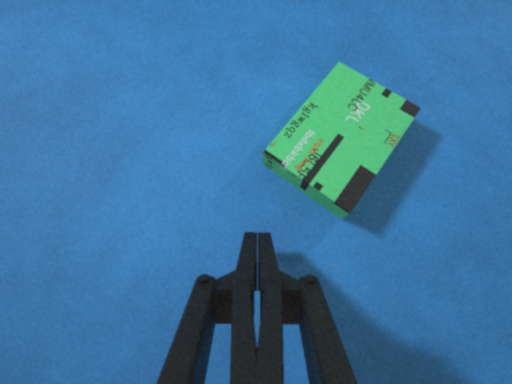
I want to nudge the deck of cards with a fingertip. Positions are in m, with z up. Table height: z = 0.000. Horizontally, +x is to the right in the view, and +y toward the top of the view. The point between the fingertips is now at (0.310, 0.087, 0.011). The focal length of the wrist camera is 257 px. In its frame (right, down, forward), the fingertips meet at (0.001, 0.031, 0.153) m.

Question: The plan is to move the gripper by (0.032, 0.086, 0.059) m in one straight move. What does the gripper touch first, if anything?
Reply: Nothing

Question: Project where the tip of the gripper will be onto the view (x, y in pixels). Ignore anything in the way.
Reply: (323, 48)

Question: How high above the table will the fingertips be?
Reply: 0.070 m

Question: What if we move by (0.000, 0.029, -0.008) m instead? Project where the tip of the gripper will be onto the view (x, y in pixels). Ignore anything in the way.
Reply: (257, 201)

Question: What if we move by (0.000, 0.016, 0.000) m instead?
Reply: (257, 218)

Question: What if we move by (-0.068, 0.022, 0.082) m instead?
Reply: (42, 145)

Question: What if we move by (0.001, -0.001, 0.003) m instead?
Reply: (258, 246)

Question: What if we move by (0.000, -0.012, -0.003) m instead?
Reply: (256, 266)

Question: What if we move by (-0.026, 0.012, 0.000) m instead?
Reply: (215, 224)

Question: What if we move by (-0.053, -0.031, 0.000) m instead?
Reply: (161, 300)
